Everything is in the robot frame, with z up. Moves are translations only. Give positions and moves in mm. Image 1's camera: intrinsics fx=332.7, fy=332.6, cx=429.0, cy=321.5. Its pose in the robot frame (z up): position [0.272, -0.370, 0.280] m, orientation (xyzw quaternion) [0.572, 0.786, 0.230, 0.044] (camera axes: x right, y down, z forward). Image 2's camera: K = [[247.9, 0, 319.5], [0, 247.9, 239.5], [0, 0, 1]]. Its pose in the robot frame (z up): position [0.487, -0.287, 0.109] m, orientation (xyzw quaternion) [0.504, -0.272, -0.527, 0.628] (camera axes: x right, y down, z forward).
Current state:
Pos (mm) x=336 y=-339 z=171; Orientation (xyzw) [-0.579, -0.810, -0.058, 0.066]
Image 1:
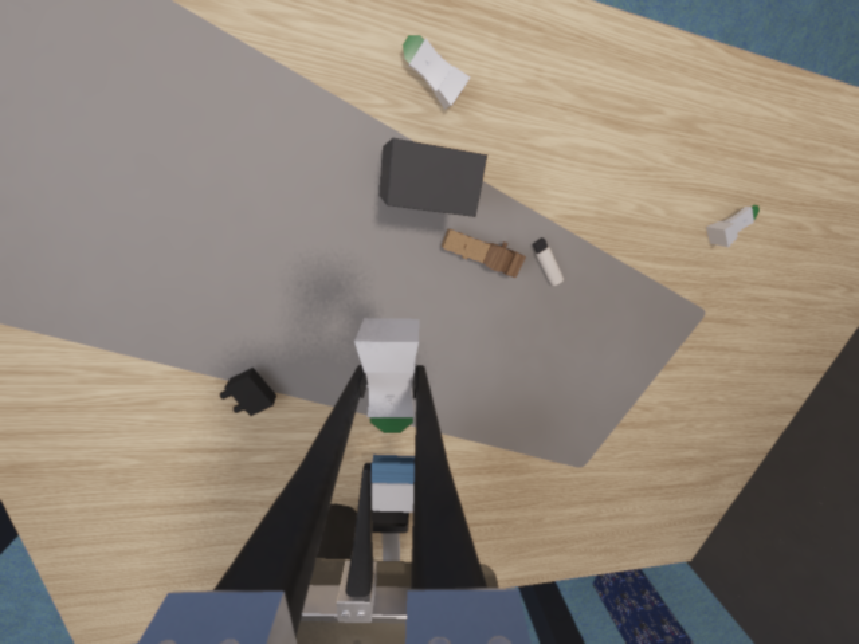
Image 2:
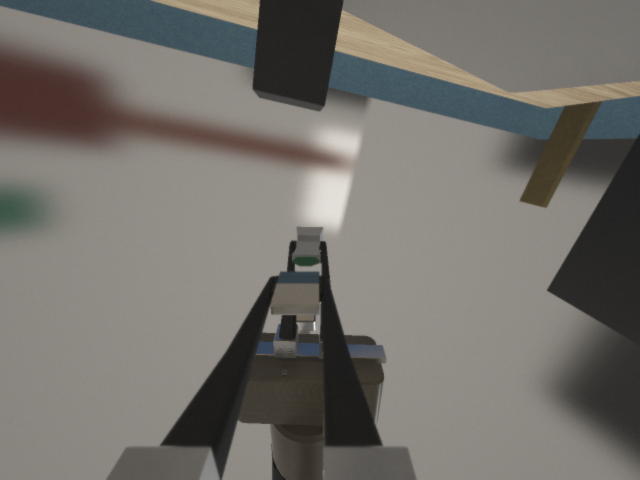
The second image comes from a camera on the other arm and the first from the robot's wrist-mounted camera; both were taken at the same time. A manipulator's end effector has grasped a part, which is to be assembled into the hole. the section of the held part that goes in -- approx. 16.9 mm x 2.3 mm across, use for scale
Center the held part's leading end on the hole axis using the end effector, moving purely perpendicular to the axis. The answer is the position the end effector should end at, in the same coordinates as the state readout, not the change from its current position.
x=335 y=-337 z=168
